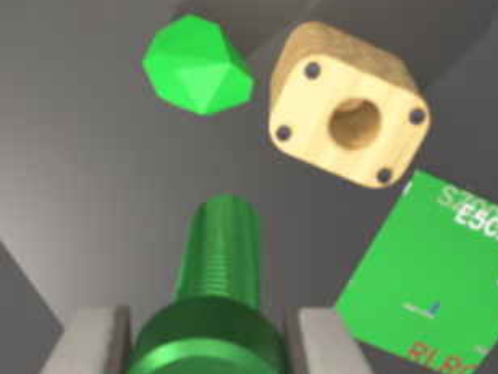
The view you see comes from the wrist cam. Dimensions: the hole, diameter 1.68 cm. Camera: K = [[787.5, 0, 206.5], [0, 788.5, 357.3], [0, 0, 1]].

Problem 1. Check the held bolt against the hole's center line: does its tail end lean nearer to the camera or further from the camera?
nearer
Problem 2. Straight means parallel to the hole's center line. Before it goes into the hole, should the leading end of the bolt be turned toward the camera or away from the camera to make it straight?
toward
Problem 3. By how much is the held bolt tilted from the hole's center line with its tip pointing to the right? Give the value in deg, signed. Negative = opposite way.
-1
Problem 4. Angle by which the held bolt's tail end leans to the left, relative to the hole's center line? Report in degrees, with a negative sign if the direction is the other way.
-1
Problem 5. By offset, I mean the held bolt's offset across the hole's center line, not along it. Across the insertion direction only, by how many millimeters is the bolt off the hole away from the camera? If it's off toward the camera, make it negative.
-7.3 mm
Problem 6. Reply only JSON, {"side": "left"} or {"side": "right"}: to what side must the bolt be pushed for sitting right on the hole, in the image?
{"side": "right"}
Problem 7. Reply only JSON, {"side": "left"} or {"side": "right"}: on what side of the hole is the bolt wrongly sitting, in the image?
{"side": "left"}
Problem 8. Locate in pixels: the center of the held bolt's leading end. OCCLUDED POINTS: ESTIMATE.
(225, 226)
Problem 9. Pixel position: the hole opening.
(356, 125)
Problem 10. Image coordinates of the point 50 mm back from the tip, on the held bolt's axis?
(214, 328)
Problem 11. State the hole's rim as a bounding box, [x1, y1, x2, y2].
[329, 98, 383, 152]
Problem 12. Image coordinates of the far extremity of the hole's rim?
(357, 151)
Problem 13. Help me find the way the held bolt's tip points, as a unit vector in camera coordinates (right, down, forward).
[0.06, -0.50, 0.87]
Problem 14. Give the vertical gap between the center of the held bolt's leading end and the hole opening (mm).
82.4 mm
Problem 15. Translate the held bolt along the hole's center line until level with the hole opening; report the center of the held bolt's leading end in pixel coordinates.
(239, 115)
